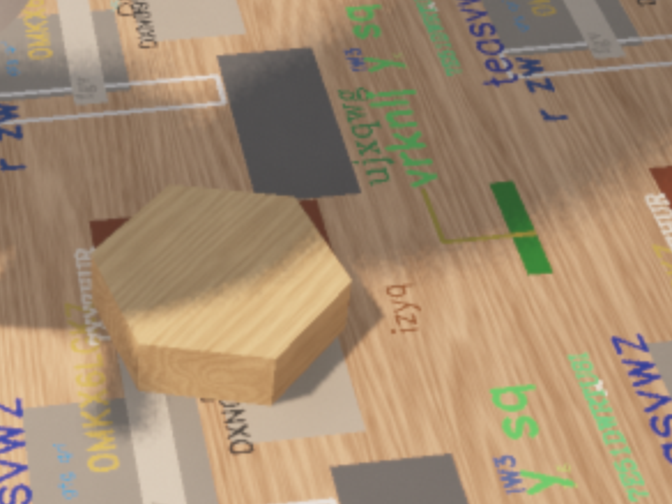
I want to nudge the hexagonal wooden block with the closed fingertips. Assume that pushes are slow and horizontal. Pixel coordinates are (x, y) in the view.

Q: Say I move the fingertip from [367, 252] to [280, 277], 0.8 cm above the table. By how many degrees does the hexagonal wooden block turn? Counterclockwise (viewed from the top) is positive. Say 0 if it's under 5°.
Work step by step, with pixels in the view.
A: In the view, it goes mostly left.
The center of mass is at [218, 291].
The push's line passes through the center of mass.
Pushing left, through the center of mass, slides it with almost no turn.
Answer: 0
